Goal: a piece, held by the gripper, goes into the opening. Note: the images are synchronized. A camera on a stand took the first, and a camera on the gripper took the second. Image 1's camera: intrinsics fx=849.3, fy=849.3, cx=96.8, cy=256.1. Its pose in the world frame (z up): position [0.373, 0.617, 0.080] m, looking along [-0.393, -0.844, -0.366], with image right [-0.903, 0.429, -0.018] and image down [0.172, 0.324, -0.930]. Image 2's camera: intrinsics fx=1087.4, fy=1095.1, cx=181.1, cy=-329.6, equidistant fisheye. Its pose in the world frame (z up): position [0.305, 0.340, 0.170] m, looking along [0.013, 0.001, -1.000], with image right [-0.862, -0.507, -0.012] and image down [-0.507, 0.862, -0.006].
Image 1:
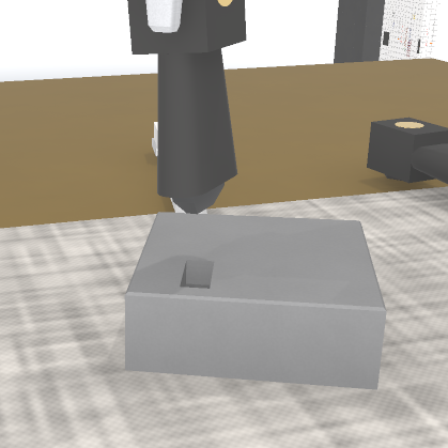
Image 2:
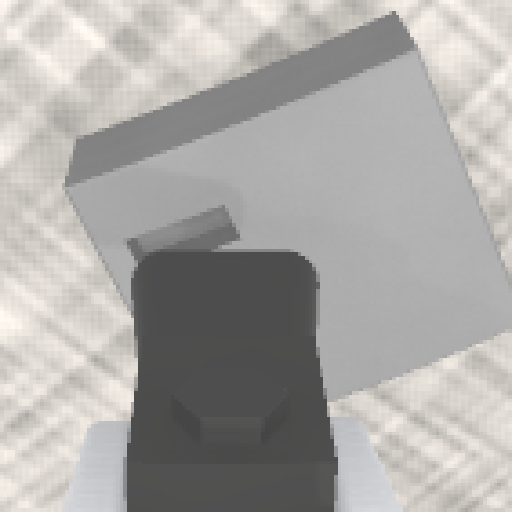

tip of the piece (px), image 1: (200, 208)
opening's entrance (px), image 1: (197, 273)
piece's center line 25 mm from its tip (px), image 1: (194, 120)
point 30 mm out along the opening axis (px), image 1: (200, 170)
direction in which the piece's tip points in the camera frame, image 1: [0.10, 0.94, 0.33]
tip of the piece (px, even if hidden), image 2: (224, 268)
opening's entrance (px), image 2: (183, 240)
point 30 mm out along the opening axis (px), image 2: (181, 327)
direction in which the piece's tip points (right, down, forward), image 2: [0.03, 0.10, 1.00]
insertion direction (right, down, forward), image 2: [0.01, 0.01, 1.00]
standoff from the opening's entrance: 16.5 mm
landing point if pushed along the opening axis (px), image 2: (222, 224)
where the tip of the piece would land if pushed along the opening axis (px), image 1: (198, 263)
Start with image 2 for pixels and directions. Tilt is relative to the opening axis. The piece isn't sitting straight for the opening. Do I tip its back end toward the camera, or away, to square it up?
Away
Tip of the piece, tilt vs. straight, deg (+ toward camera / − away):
-5.2°
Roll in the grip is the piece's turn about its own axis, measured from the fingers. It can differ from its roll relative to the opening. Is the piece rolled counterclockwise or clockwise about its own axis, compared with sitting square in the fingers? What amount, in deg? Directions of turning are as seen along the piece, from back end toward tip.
clockwise, 0.1°
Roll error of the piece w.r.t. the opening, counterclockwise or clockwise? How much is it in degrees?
clockwise, 23.2°
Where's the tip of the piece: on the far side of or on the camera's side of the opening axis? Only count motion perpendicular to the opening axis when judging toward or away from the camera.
camera's side
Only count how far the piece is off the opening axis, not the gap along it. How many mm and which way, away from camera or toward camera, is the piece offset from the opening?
3.4 mm toward the camera.
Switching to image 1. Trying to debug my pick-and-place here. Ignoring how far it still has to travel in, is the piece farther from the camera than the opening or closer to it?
Farther
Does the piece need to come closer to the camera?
Yes.
